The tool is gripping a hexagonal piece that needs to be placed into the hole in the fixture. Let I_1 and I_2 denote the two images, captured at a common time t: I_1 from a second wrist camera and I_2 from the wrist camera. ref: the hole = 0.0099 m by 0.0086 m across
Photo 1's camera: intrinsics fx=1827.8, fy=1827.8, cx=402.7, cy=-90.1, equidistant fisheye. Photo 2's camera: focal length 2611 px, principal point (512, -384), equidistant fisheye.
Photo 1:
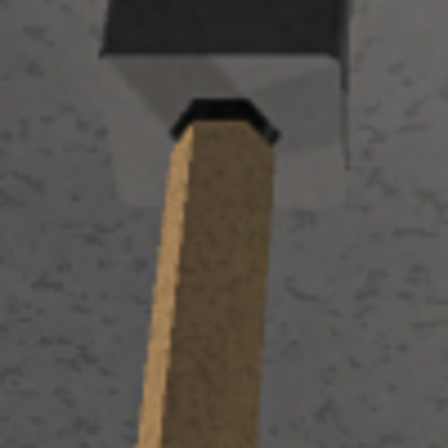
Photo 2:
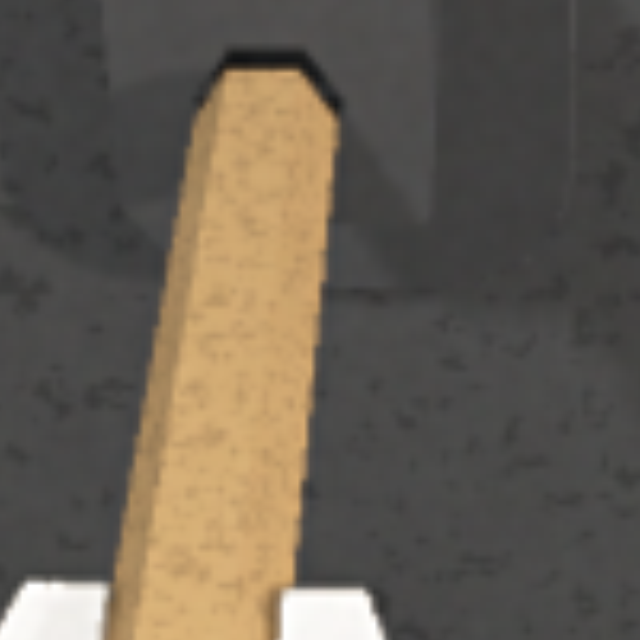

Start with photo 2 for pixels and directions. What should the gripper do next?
It's lined up and straight, so slide it straight in.
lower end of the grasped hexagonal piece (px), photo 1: (223, 152)
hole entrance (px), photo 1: (224, 134)
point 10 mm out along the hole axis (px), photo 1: (216, 218)
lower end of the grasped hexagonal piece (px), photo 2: (265, 121)
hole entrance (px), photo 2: (269, 105)
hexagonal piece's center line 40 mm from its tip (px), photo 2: (208, 539)
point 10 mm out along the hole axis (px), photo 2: (256, 193)
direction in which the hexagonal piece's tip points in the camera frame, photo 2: [0.00, -0.40, 0.92]
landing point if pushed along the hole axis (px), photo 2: (268, 103)
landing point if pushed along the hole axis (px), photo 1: (225, 135)
